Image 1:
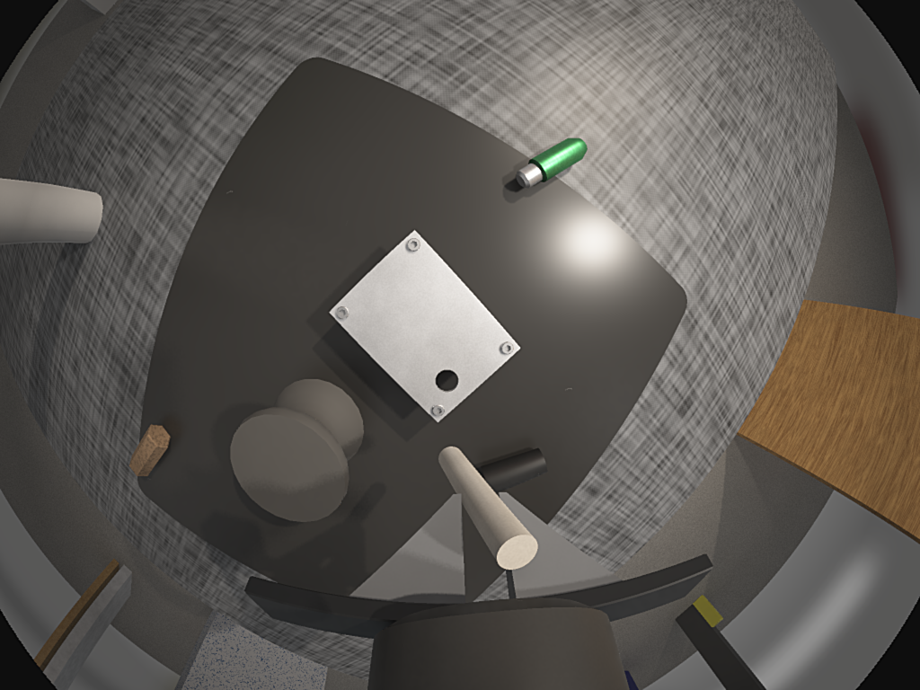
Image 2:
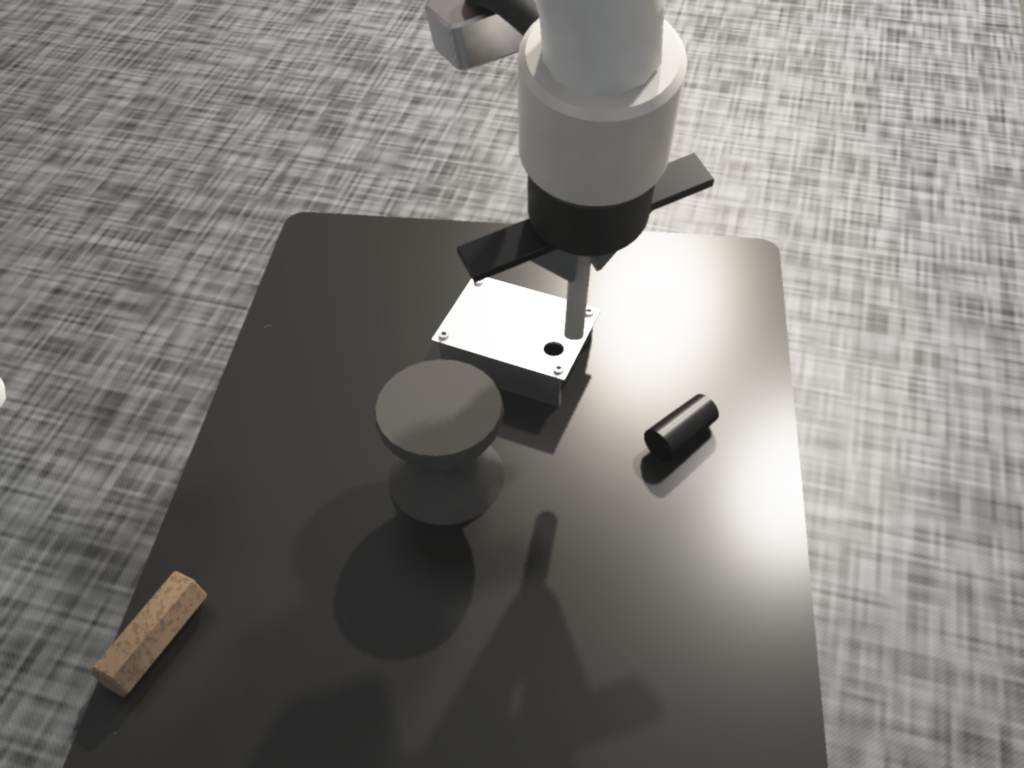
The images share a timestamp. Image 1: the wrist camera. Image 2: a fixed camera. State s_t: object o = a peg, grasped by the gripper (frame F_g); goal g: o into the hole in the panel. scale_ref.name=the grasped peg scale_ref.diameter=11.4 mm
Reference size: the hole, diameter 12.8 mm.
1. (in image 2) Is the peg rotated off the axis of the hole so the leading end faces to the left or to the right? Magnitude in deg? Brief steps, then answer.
Leading end at x=573, y=334
30 mm back along its center line: x=577, y=287
If it were straight, that would be at x=575, y=295
The difference has a component of 2.5 px to the right
At about 1.9 px/mm, that's 2.5 / 1.9 = 1.3 mm
Its tail end leans asin(1.3 / 30) = 2° that way, so its leading end points to the left
Answer: left, 2°

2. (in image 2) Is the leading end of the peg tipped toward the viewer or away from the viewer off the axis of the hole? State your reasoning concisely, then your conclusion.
If it were straight, the peg would be seen about 44° from end-on
It's seen about 56° from end-on
Its tail end leans 56 - 44 = 12° away from the viewer, so its leading end points toward the viewer
Answer: toward

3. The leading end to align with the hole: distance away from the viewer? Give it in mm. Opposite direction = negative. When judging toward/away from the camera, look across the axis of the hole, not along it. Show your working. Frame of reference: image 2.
Image 2: leading end at x=573, y=334, hole at x=553, y=348
Image 1: leading end at x=450, y=458, hole at x=446, y=380
Let g be the gap along the axis, d the offset away from image 2's camera, and s the offset to the right in image 2
s ≈ 11.1 mm
In image 2 it looks 7.8 mm out along the axis: 0.69 g + 0.73 d - 0.01 s = 7.8
In image 1 it looks 35.2 mm out along the axis: 0.29 g - 0.71 d + 0.64 s = 35.2
Solving: g = 37.2 mm, d = -24.4 mm
Answer: 24.4
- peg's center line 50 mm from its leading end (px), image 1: x=485, y=507
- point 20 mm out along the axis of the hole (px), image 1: x=450, y=392
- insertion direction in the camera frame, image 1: [-0.10, -0.18, 0.98]
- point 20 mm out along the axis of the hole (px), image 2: x=554, y=325
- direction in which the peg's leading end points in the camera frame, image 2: [-0.04, 0.80, 0.60]
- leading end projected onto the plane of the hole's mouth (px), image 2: x=571, y=379
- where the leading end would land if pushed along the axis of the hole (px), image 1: x=444, y=425
